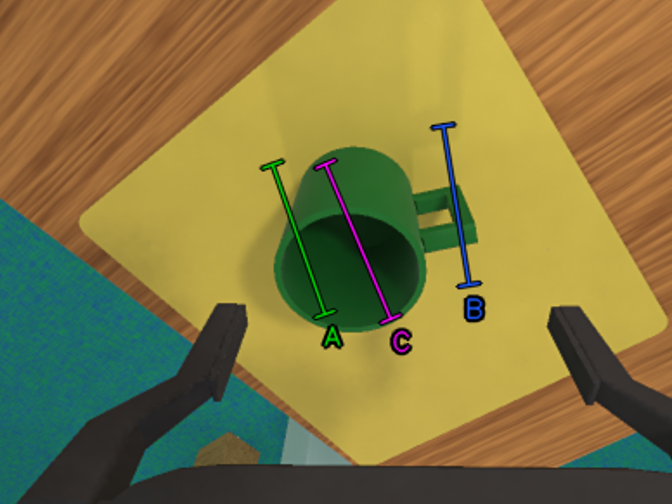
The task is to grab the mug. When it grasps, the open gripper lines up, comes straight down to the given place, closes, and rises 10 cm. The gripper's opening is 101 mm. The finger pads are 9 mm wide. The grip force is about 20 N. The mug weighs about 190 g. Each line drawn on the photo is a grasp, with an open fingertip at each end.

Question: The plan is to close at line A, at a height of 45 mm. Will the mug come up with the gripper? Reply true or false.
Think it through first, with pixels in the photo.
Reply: Open fingertips: (272, 164) and (324, 314)
Way in: clear.
The fingers overlap it by 35 mm from their tips.
They meet a corner or a slope.
That's too steep for friction to hold.
Answer: false
